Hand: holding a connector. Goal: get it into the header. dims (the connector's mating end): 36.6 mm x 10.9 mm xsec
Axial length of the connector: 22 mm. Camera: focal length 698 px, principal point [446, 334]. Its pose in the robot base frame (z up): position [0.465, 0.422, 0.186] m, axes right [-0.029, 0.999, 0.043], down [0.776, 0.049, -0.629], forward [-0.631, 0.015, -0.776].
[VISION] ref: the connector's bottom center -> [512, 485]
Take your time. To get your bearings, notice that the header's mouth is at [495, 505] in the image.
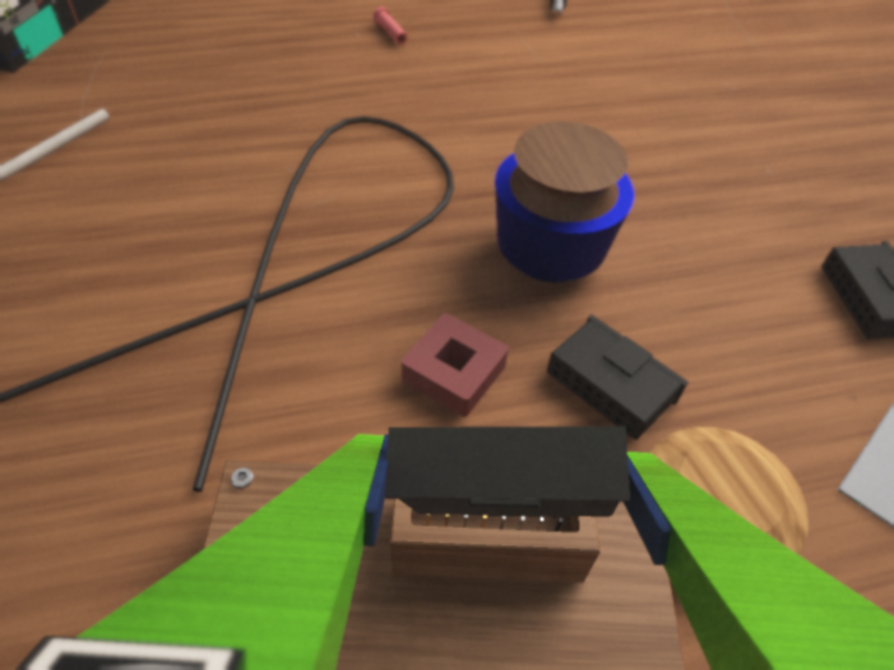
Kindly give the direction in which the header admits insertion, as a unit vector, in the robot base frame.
[0.00, 0.00, -1.00]
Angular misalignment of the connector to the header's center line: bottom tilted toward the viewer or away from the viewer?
Away
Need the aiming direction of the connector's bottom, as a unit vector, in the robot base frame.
[-0.30, 0.18, -0.94]
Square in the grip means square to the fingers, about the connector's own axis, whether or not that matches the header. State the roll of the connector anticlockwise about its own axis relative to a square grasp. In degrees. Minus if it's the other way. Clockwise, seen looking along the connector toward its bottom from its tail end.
2
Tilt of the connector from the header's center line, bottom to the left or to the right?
Right
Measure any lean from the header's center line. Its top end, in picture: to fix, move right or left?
right
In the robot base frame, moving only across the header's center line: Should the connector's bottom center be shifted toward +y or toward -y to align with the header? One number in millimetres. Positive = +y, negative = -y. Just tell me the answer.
-1
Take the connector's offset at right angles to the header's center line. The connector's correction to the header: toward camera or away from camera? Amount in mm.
Away from camera, 7 mm.
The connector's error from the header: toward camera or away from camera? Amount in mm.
Toward camera, 7 mm.
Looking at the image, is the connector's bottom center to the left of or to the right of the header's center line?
Right
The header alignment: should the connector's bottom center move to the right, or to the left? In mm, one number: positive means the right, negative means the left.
-3
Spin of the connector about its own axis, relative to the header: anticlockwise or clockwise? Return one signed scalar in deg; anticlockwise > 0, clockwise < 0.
-1
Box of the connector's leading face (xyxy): [415, 456, 614, 517]
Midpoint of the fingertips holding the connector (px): [503, 456]
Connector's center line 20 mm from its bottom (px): [504, 464]
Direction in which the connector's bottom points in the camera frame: [0.15, 0.37, 0.92]
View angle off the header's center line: 26 deg
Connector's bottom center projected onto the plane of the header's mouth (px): [499, 538]
